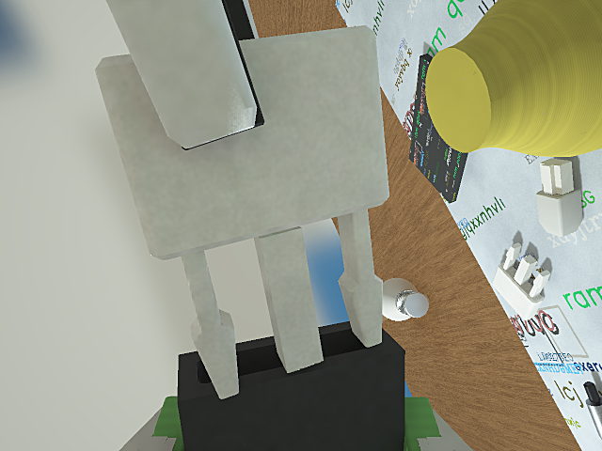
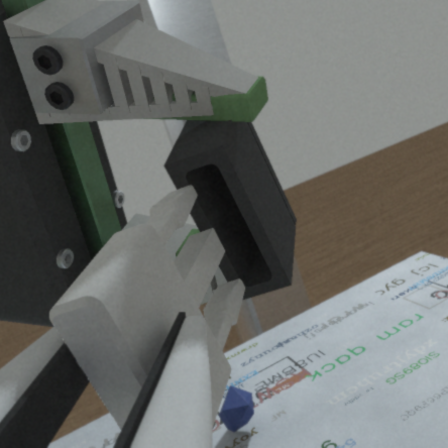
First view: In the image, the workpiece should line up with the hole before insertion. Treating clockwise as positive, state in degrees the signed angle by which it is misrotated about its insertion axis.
-2°
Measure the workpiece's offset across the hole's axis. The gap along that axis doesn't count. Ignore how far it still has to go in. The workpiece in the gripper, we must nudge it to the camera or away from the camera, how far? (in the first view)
Away from the camera, 5.0 mm.
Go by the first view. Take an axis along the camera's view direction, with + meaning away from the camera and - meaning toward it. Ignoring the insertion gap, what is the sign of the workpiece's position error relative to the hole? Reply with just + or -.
-
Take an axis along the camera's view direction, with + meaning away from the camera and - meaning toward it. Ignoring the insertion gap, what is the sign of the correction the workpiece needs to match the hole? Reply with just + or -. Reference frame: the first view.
+
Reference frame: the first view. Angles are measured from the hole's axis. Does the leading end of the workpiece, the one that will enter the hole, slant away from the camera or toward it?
away
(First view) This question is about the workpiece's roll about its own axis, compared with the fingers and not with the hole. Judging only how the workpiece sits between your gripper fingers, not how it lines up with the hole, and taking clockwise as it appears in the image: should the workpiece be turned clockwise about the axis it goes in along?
Yes
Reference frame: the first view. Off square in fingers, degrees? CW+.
-23°
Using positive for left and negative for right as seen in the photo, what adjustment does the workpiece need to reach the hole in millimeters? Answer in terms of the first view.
+1.7 mm
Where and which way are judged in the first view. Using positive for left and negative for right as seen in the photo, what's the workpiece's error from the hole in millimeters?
-1.7 mm
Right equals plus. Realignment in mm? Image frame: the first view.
-1.7 mm
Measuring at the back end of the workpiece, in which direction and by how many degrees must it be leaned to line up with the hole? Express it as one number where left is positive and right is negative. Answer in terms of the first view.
-6°
